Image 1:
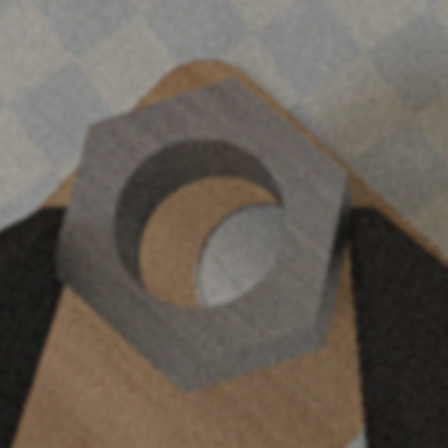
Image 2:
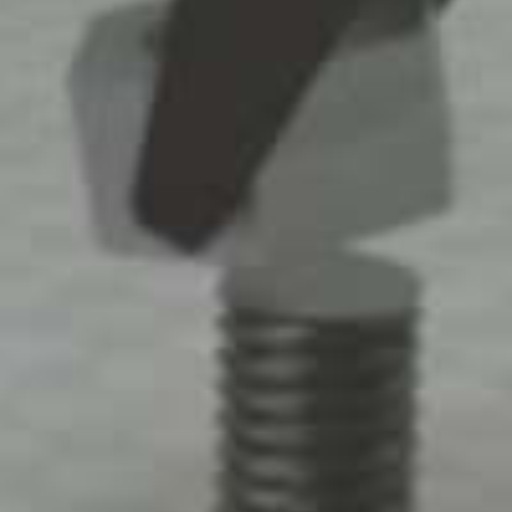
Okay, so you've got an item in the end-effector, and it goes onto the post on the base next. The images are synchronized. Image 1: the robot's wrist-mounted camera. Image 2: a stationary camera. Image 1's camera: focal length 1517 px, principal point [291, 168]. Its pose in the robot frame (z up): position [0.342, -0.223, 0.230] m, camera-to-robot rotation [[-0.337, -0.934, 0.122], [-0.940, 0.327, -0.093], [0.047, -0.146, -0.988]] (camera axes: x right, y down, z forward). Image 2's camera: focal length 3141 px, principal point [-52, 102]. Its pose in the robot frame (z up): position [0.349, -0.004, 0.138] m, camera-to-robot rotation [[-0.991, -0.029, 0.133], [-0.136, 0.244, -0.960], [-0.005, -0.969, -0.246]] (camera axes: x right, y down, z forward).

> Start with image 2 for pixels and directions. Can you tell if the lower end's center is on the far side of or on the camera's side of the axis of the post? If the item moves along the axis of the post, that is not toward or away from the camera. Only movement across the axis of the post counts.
camera's side
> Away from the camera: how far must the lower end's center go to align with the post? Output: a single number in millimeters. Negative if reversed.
+4.4
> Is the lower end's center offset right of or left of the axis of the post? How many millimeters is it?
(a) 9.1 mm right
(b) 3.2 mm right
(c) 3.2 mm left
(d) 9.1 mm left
c
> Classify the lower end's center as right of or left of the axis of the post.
left
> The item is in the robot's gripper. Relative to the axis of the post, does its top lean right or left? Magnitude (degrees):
10° left
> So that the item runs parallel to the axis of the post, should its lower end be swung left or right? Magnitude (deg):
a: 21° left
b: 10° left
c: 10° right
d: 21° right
b
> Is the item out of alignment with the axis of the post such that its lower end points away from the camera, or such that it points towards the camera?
away
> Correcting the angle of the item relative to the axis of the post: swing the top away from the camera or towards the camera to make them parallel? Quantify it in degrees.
5° away
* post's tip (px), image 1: [267, 272]
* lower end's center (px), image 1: [218, 253]
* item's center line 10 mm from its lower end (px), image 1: [204, 230]
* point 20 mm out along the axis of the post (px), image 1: [274, 256]
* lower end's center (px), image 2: [280, 196]
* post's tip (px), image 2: [320, 275]
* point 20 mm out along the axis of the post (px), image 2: [327, 17]
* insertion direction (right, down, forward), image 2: [0.00, 0.97, 0.25]
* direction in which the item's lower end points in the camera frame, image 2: [0.19, 0.94, 0.30]
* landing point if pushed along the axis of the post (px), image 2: [278, 291]
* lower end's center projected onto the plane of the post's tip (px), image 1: [218, 260]
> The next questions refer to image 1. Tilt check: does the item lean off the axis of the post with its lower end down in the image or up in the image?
down
